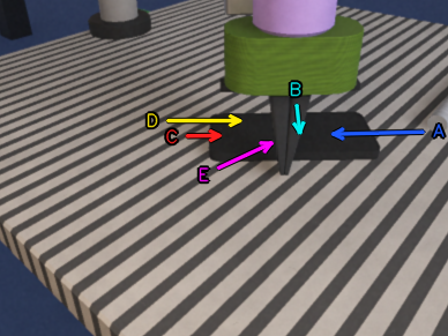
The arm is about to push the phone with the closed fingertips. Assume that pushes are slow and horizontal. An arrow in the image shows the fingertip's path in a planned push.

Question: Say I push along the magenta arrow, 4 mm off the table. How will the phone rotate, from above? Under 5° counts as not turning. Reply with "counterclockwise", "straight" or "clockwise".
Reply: clockwise
